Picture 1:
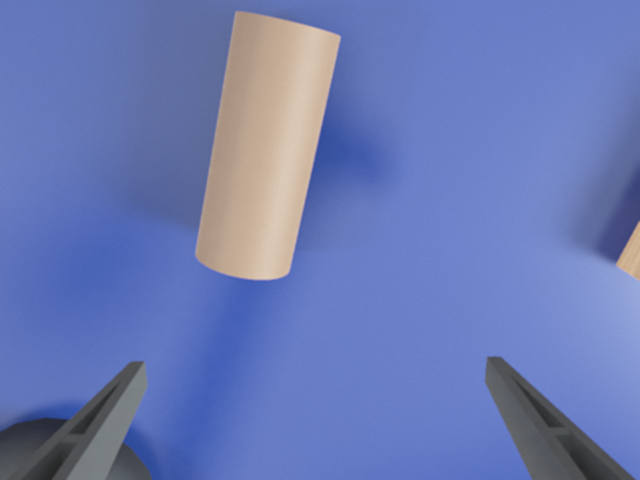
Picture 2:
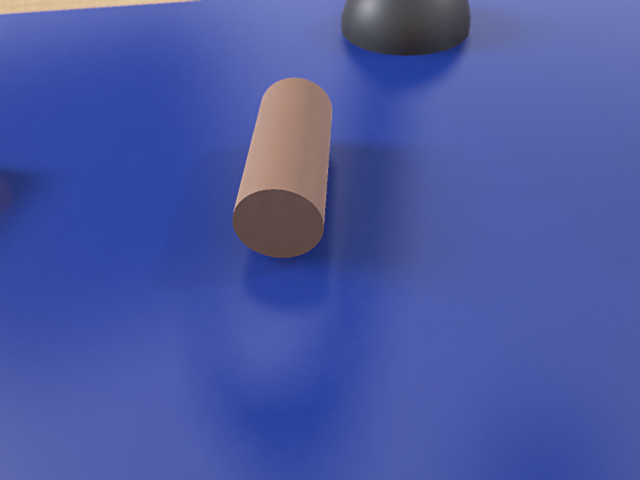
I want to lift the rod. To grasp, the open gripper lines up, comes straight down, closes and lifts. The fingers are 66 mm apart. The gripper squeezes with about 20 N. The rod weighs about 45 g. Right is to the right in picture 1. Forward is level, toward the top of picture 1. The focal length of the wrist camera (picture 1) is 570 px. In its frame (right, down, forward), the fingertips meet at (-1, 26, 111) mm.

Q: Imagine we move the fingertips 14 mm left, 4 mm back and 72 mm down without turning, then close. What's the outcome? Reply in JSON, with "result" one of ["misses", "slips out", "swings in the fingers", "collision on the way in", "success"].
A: {"result": "slips out"}
